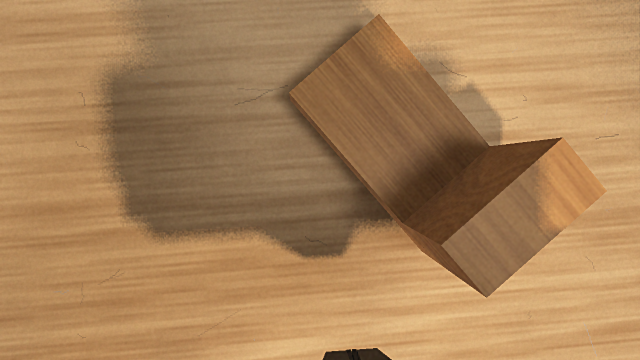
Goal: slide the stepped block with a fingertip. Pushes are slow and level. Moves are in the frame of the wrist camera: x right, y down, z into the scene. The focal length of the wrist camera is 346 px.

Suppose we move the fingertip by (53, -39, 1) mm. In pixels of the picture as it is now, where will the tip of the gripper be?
(513, 236)

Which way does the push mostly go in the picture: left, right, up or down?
right

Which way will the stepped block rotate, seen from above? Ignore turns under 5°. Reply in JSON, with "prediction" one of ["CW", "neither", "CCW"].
{"prediction": "CCW"}

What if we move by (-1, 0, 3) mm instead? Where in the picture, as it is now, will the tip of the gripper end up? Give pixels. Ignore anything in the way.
(347, 353)

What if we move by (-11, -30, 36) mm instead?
(317, 243)

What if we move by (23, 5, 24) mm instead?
(403, 338)
